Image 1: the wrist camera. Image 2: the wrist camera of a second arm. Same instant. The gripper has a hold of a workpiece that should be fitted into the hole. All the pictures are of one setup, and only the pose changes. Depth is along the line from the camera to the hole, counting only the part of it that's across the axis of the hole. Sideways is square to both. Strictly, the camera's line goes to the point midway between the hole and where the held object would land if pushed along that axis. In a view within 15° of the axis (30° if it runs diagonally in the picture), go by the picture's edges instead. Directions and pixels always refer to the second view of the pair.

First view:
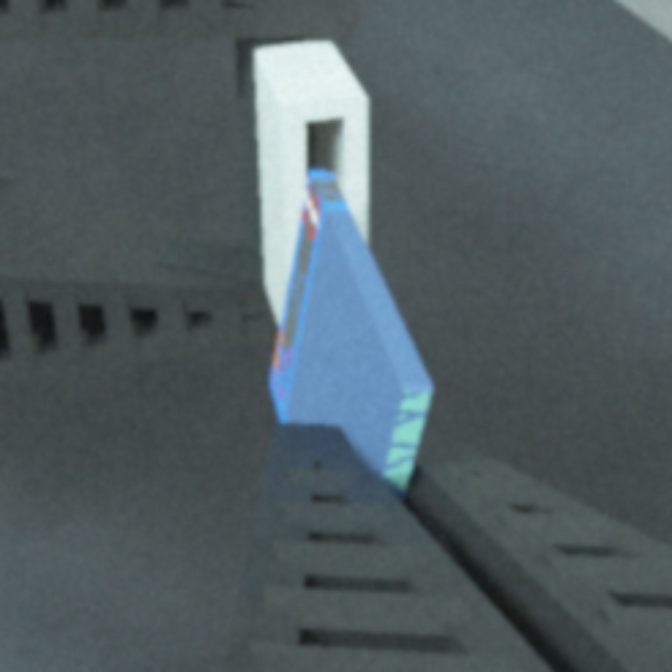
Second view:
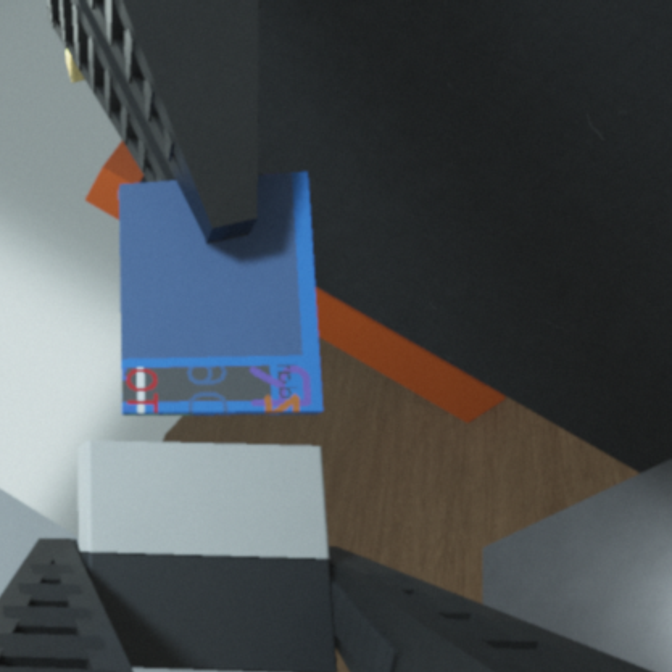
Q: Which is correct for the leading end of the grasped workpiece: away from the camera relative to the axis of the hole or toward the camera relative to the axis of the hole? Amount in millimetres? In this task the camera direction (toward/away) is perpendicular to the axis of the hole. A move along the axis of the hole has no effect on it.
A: 2.7 mm toward
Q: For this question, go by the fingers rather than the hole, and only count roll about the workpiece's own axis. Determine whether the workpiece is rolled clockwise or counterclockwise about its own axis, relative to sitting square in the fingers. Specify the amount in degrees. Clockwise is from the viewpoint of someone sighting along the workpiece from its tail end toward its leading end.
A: 0°
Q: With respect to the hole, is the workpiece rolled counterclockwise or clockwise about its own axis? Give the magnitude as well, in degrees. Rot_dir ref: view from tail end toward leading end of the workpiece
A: 10° clockwise
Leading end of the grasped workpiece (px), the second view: (218, 414)
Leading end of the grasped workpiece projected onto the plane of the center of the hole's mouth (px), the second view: (220, 444)

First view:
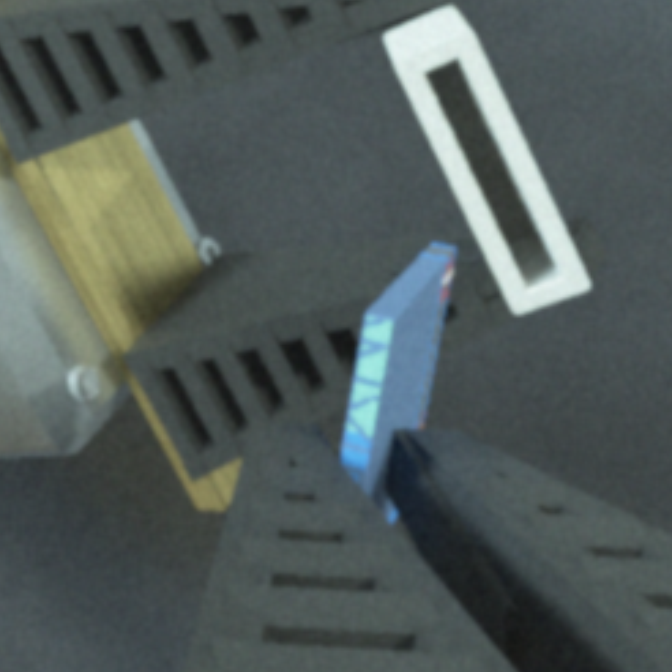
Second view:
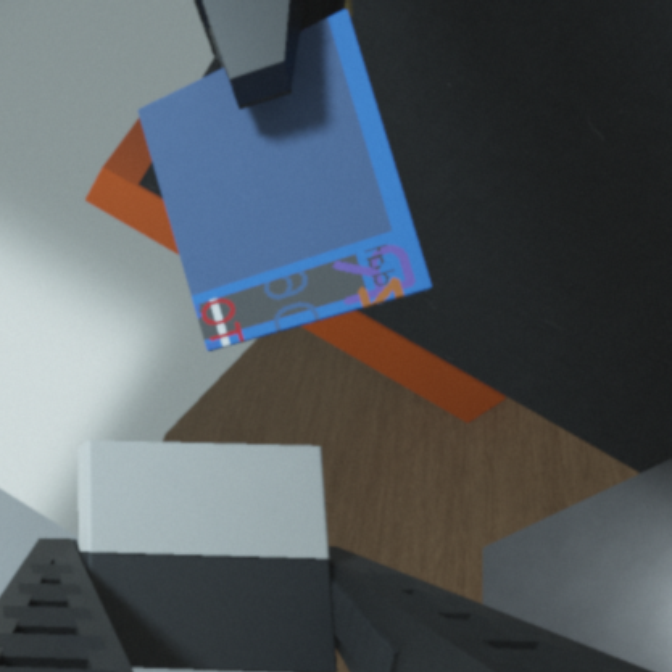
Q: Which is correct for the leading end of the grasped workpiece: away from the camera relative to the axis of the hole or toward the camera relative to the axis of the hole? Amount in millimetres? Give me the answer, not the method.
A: 8.4 mm toward
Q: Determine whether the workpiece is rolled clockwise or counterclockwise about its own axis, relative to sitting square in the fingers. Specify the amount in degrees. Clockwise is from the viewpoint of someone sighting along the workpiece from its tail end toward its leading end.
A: 4° clockwise
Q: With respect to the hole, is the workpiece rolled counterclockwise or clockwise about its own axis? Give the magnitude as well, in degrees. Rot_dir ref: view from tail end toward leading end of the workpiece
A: 32° clockwise
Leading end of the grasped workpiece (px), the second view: (312, 322)
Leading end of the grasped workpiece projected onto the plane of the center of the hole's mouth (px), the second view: (320, 434)

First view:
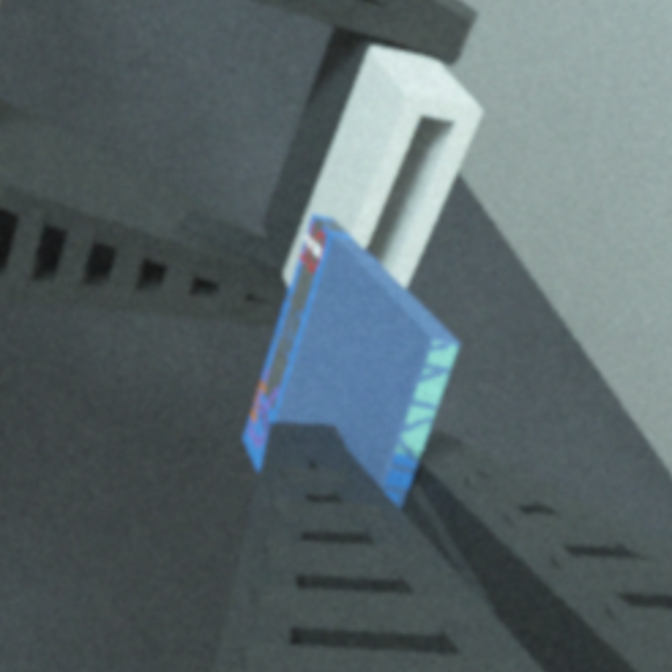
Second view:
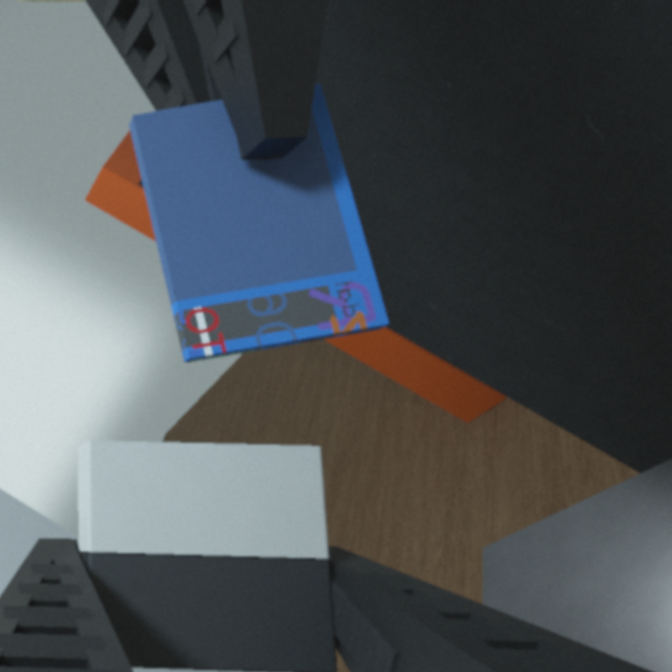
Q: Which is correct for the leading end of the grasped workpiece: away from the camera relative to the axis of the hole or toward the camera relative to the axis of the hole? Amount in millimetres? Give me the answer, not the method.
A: 7.4 mm toward
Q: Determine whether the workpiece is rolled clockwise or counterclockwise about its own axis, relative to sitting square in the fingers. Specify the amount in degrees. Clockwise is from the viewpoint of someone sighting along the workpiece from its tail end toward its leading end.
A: 10° clockwise
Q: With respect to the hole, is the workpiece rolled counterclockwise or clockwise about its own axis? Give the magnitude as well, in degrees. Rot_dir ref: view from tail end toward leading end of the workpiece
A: 0°
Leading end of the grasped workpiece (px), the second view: (285, 344)
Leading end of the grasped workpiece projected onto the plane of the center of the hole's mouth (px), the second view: (291, 436)

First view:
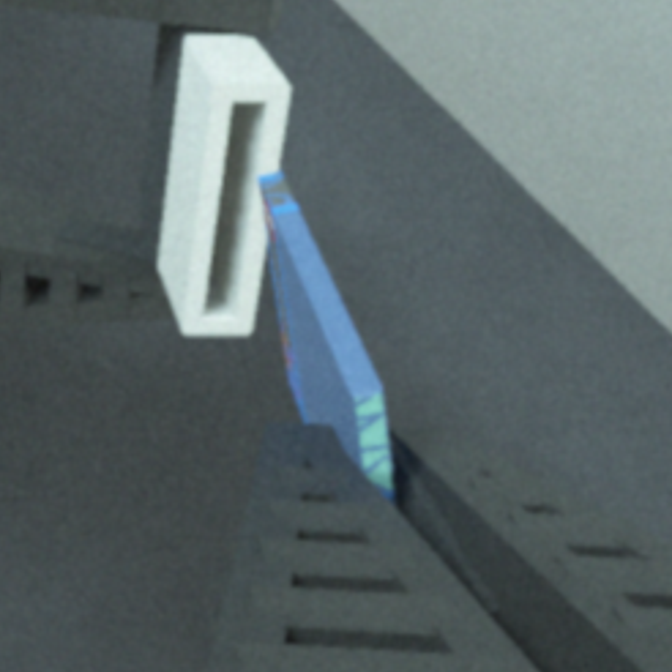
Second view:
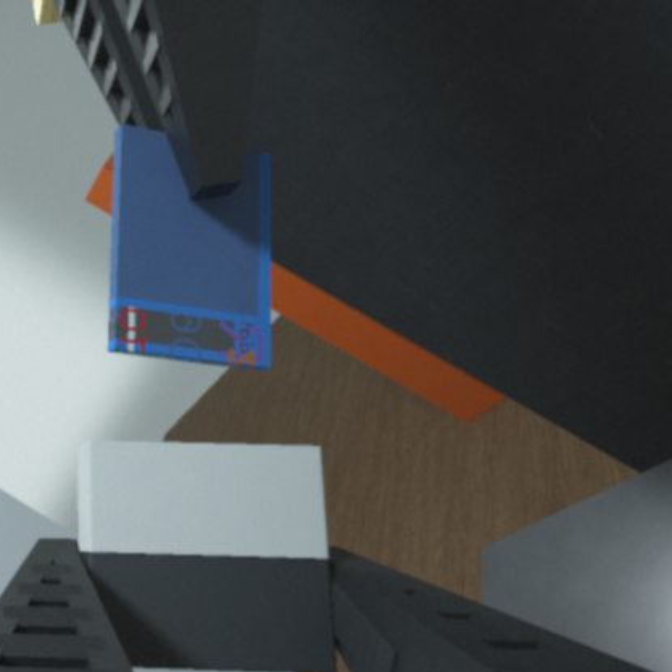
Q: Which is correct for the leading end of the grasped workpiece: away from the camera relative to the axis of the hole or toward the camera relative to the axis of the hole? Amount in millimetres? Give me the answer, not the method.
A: 2.0 mm away
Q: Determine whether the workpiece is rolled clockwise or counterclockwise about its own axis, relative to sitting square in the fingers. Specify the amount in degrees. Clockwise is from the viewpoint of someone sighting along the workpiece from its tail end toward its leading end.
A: 16° counterclockwise
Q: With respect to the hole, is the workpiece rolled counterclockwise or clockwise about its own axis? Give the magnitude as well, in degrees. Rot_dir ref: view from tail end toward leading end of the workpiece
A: 16° counterclockwise
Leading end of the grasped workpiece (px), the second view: (190, 360)
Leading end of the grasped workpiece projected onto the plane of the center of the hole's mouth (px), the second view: (193, 449)

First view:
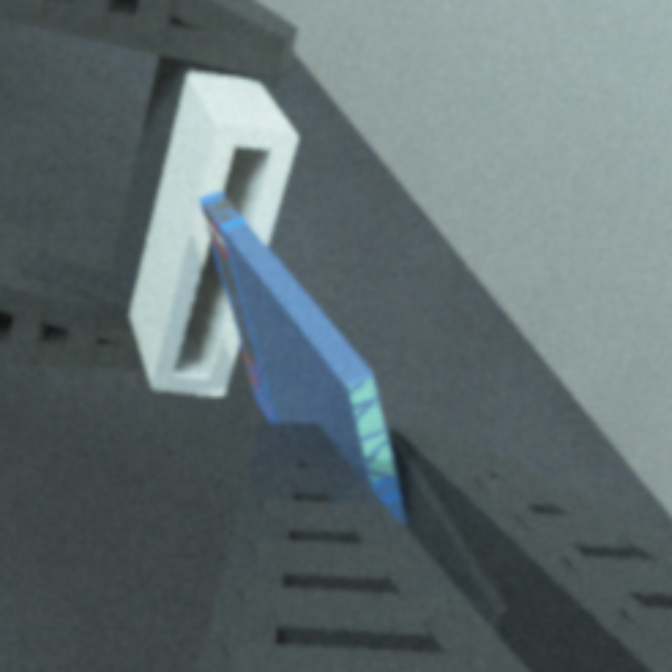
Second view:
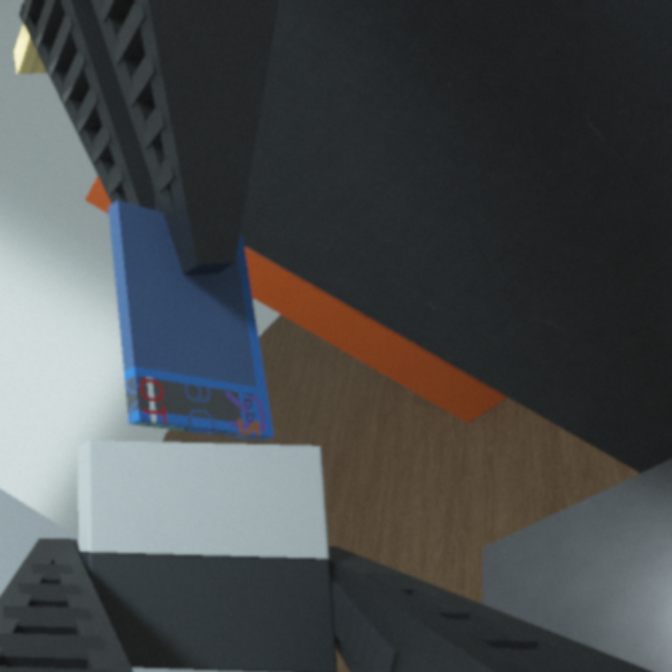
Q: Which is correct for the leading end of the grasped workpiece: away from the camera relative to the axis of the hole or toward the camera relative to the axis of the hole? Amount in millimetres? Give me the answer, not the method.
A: 2.1 mm away
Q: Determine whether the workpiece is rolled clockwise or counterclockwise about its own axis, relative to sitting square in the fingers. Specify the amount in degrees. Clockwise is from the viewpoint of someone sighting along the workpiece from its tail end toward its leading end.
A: 21° counterclockwise
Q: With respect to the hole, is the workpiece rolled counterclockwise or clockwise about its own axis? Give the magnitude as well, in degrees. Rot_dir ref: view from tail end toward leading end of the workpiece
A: 27° counterclockwise
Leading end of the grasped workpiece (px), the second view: (204, 431)
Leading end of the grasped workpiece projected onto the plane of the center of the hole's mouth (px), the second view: (205, 449)
